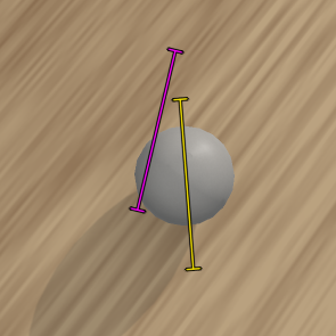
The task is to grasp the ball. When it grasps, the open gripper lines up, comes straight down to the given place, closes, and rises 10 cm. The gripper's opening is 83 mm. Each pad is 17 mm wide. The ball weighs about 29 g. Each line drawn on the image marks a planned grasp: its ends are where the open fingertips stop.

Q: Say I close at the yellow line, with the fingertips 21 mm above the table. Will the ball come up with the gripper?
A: Yes
